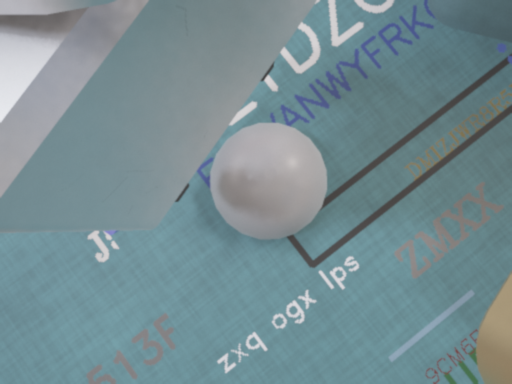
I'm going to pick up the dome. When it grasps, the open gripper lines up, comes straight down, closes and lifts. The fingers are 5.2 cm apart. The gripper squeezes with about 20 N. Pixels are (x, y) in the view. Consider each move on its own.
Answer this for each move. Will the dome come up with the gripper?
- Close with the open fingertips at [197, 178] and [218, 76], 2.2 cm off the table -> No
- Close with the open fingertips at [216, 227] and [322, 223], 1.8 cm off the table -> No
